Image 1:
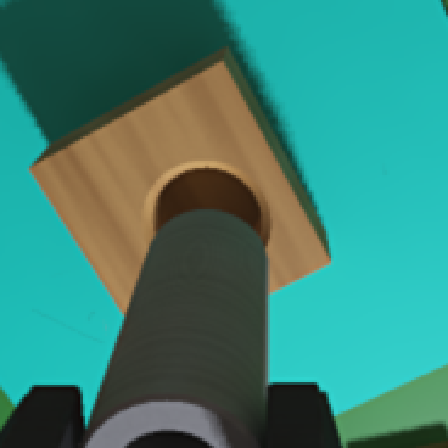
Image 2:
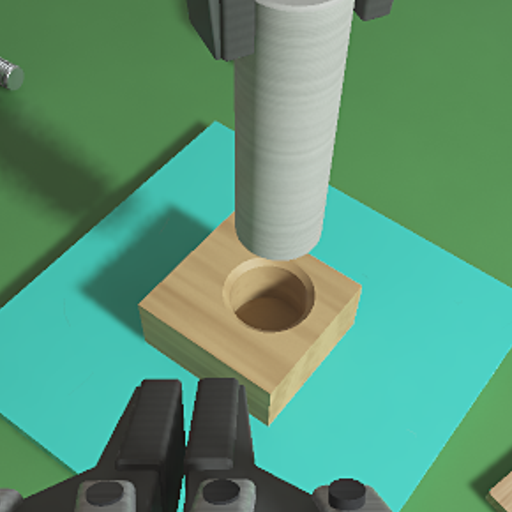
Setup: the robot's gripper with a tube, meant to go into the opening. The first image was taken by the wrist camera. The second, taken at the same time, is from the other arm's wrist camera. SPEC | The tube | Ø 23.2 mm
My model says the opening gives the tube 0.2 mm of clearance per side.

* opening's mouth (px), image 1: (206, 224)
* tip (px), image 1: (207, 269)
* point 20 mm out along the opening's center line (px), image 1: (200, 255)
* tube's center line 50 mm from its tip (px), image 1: (186, 392)
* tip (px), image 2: (278, 226)
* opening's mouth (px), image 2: (269, 293)
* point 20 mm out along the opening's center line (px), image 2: (271, 251)
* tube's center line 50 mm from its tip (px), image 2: (288, 71)
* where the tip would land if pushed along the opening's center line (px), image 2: (274, 289)
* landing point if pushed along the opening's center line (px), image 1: (215, 221)

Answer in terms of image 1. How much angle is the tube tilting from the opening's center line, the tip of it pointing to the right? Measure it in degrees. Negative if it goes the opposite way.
0

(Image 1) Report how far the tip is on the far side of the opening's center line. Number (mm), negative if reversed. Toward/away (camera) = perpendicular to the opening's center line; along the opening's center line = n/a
-0.9

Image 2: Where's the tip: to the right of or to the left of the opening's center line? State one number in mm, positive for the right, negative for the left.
1.5

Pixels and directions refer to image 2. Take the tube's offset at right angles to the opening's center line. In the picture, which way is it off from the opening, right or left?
right
